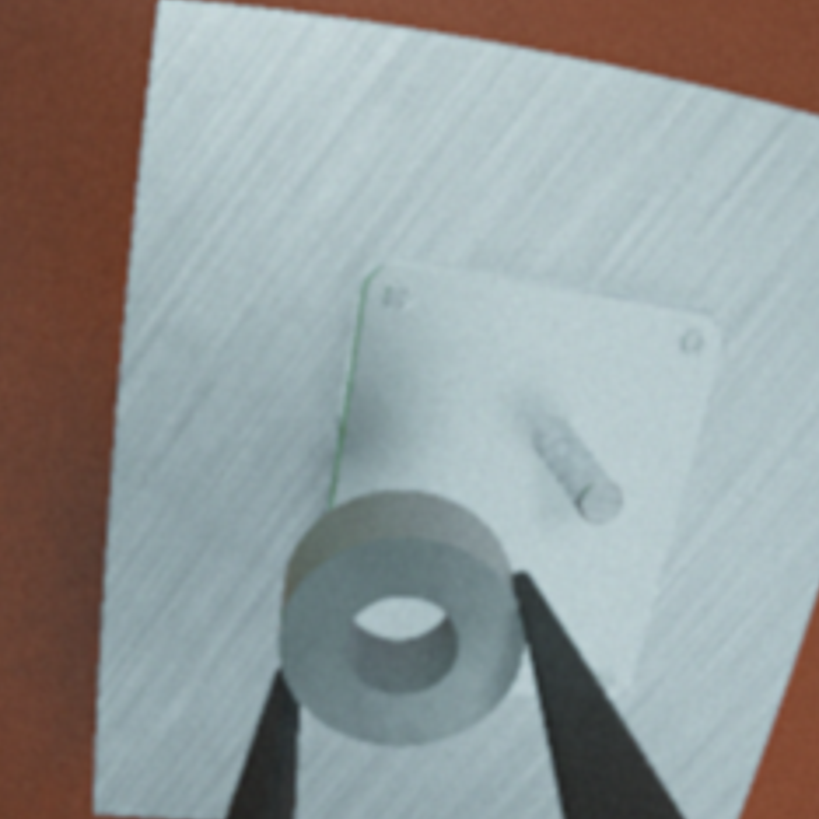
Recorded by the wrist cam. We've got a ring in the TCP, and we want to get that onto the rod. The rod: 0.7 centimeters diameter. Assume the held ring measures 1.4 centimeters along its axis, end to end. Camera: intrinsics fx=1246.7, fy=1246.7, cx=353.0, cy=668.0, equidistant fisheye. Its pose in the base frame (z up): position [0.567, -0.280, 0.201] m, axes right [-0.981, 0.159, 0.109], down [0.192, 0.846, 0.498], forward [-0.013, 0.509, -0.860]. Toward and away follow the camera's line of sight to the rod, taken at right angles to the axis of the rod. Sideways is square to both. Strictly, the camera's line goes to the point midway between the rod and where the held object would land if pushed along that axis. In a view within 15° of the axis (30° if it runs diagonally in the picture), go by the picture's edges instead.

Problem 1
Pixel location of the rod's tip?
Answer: [601, 502]
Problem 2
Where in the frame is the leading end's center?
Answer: [398, 593]
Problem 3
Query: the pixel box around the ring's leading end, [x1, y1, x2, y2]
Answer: [283, 488, 513, 688]
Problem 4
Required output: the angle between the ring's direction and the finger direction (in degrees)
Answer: 0 degrees
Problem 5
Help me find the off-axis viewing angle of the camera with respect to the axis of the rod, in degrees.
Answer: 28 degrees
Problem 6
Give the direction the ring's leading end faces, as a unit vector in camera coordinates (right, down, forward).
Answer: [0.00, -0.55, 0.83]
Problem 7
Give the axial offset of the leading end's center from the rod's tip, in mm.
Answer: 8.7 mm
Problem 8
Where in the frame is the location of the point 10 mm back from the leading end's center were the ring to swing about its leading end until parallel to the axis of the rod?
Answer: [409, 627]
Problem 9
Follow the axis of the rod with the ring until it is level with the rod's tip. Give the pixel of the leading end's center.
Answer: [390, 565]
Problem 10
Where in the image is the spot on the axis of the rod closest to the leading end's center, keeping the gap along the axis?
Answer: [619, 527]
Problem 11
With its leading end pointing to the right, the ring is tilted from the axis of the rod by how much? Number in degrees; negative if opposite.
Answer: 7
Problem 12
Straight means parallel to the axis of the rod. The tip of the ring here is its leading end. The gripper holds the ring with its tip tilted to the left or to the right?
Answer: The tip is tilted to the right.
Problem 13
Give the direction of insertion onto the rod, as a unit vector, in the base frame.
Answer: [0.00, 0.00, -1.00]
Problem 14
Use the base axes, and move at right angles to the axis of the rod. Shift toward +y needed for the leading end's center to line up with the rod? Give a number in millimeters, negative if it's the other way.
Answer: -3.7
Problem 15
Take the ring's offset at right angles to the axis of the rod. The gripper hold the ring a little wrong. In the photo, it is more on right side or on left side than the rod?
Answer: Left side
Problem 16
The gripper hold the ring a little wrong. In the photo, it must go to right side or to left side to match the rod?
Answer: Right side
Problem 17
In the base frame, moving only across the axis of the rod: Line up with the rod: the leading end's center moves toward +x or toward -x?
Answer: -x
